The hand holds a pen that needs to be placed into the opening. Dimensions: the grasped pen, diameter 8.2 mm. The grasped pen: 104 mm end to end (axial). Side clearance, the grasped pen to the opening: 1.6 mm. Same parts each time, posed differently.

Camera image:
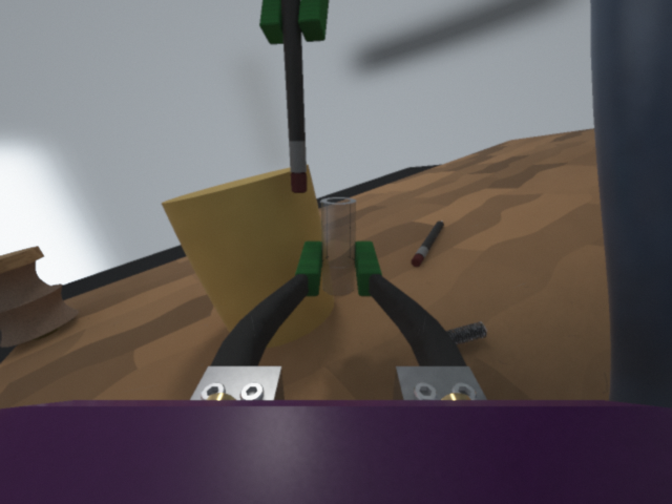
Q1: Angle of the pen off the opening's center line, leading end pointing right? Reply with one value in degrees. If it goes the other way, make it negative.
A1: 0
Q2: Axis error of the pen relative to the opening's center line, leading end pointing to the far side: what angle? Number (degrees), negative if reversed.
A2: 0
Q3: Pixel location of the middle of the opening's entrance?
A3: (338, 200)
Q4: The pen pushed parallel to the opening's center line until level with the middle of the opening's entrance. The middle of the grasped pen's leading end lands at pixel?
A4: (299, 194)

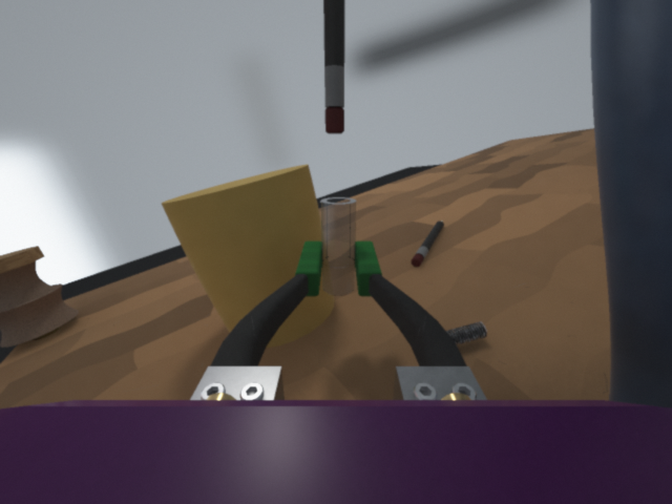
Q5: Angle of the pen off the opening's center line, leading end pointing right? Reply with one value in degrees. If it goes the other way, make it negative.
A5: 0
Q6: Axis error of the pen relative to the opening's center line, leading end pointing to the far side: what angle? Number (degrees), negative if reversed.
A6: 0
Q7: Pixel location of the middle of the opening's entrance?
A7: (338, 200)
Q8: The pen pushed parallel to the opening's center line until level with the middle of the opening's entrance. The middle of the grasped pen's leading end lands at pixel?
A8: (335, 200)

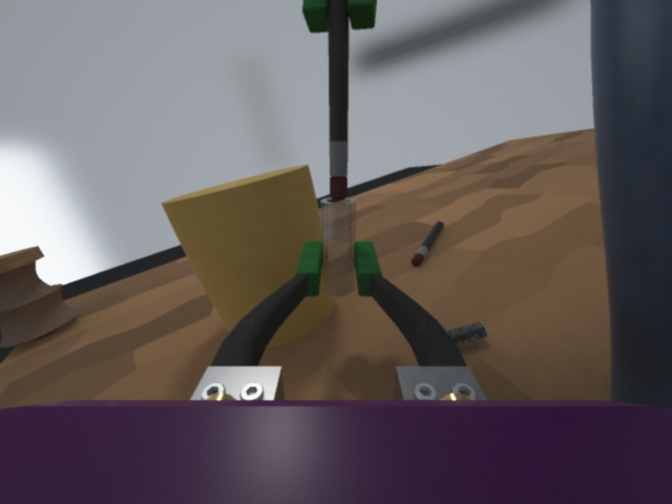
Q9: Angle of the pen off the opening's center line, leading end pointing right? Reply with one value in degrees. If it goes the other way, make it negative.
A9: 0
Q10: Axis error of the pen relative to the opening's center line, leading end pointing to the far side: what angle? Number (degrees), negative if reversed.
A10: 0
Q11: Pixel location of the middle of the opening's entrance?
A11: (338, 200)
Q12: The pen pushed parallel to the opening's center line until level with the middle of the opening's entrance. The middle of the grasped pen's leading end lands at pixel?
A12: (338, 200)

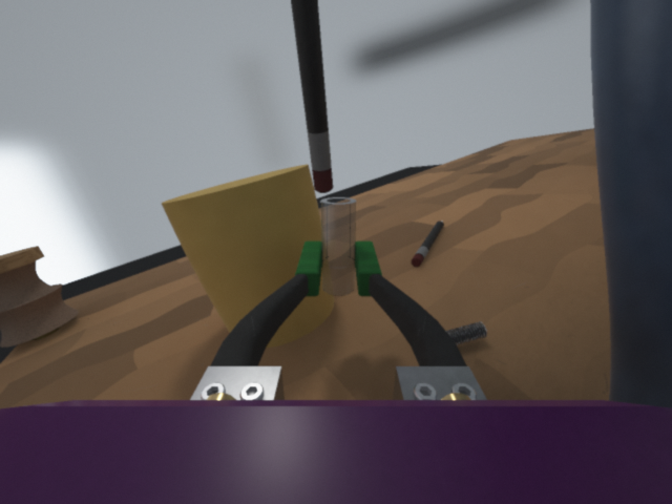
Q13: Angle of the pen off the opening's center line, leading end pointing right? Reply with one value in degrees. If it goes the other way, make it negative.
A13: 4
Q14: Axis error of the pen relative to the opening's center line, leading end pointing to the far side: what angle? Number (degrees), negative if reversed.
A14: 17
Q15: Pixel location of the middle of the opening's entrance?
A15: (338, 200)
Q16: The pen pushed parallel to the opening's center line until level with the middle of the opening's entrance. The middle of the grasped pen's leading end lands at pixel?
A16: (324, 204)

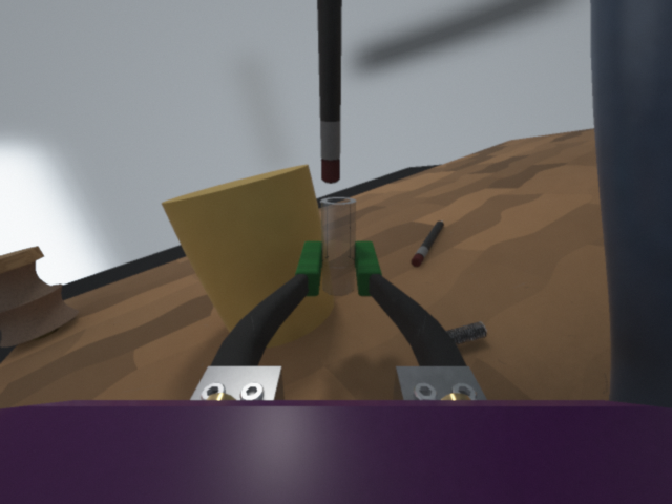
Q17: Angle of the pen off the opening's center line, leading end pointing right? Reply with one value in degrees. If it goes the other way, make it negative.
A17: 0
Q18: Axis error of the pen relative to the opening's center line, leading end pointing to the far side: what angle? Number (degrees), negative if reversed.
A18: 12
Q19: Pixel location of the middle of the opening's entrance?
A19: (338, 200)
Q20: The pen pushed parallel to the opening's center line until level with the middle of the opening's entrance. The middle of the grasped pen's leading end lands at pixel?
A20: (331, 202)

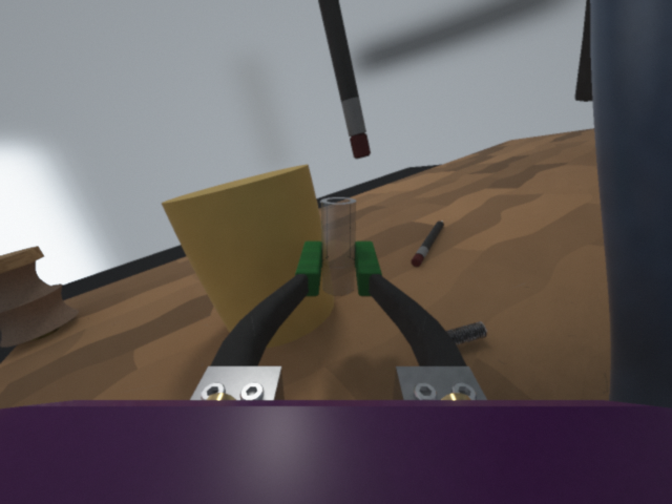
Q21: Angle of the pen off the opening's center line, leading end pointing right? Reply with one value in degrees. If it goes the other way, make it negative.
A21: 14
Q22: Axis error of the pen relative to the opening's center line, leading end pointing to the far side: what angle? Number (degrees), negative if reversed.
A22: -2
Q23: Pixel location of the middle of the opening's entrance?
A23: (338, 200)
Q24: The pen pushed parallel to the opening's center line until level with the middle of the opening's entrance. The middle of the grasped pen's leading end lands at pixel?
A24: (361, 198)

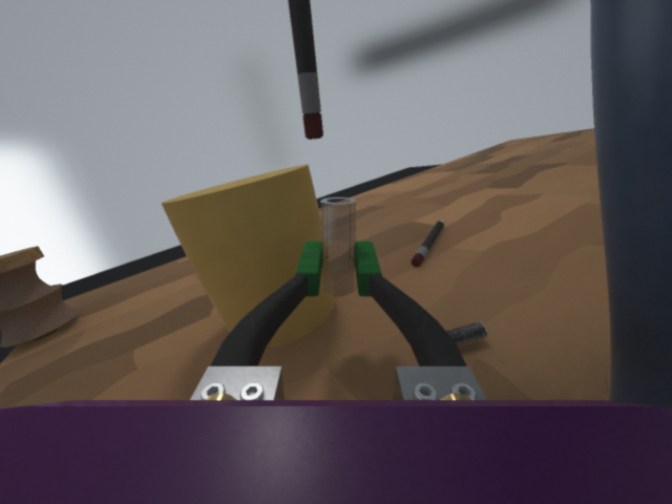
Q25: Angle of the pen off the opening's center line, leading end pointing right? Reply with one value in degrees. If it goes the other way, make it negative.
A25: 5
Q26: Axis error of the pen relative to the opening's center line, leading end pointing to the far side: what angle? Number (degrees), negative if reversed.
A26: 7
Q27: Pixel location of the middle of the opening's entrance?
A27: (338, 200)
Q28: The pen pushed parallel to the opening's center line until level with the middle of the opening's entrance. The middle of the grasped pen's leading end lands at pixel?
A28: (316, 199)

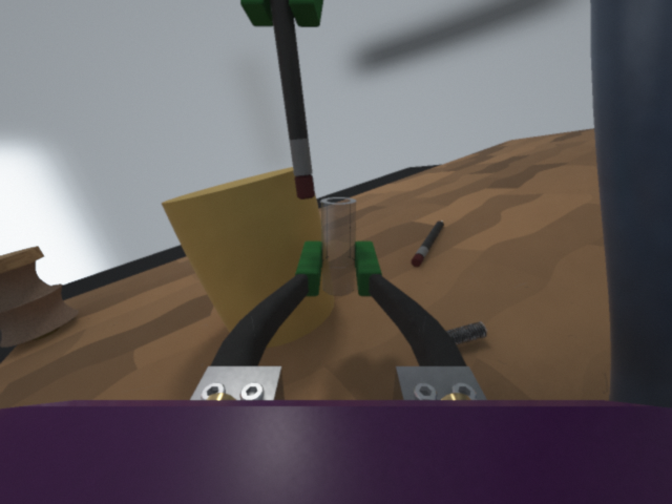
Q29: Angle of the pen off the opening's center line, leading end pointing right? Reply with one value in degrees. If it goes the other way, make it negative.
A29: 5
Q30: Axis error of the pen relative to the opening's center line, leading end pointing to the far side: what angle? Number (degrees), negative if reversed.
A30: -2
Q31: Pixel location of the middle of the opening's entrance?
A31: (338, 200)
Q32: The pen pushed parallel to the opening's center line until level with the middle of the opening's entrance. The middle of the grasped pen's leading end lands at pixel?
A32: (306, 202)
